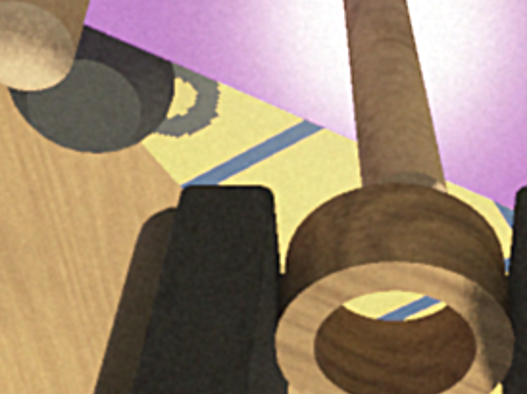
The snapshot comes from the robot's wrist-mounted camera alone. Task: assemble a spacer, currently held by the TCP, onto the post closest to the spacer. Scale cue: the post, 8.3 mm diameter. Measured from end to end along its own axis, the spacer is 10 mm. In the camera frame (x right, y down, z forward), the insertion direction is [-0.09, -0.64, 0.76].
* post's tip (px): [406, 206]
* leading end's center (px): [394, 267]
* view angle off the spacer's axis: 42°
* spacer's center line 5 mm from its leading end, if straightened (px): [400, 307]
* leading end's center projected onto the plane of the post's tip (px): [384, 187]
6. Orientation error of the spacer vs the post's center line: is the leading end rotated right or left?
right
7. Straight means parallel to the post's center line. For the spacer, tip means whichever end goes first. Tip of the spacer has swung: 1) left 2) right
2
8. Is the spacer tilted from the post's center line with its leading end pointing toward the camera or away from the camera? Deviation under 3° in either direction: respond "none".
none
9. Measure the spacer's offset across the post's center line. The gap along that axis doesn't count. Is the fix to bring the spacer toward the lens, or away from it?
Away from the lens, 2.7 mm.
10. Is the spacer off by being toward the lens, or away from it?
Toward the lens, 2.7 mm.
